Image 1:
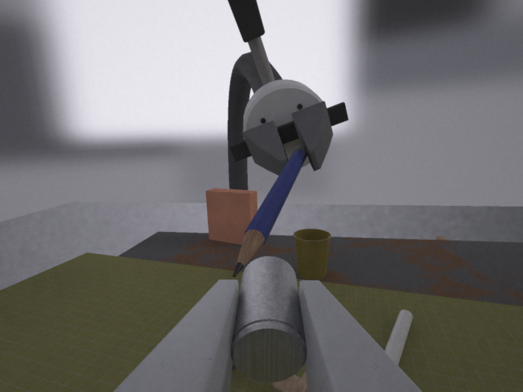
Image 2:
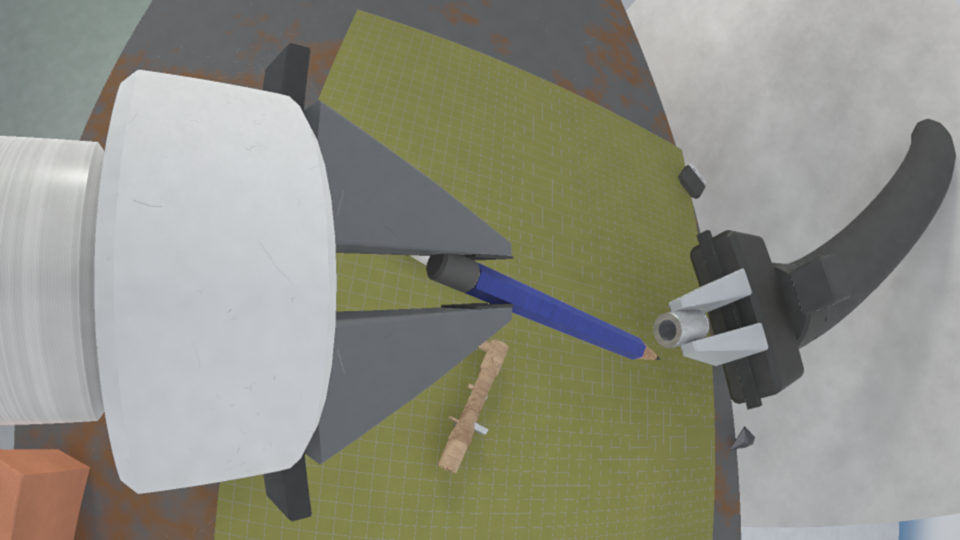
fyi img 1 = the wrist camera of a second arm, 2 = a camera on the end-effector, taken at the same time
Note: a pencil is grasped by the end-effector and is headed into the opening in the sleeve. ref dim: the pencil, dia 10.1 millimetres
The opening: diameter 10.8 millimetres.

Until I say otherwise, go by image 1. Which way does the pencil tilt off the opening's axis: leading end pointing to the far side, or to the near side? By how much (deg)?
13° to the far side
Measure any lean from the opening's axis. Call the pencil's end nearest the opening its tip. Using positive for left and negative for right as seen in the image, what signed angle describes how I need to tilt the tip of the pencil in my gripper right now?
-15°
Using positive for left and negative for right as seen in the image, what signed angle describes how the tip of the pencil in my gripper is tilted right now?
15°
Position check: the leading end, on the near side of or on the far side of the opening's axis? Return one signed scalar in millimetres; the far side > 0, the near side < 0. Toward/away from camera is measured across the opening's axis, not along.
5.5
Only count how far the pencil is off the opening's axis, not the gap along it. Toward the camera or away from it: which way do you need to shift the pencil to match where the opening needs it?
Toward
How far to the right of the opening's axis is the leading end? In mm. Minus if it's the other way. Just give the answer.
-12.1
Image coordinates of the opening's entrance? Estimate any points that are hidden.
[269, 279]
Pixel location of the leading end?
[233, 276]
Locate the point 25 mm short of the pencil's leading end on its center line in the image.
[256, 235]
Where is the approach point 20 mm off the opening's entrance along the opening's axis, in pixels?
[269, 249]
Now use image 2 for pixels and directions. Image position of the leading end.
[659, 358]
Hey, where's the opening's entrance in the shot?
[667, 330]
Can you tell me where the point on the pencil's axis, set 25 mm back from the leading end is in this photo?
[634, 348]
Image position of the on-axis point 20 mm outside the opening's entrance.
[644, 334]
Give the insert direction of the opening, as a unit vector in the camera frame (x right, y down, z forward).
[0.83, 0.01, 0.55]
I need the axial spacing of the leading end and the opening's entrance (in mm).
7.5
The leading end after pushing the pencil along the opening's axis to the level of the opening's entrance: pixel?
[667, 356]
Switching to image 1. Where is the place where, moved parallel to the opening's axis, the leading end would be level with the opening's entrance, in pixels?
[231, 289]
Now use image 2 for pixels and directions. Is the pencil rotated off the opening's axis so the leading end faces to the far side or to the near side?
Far side
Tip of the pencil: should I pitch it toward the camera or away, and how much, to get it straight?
Toward, 9°
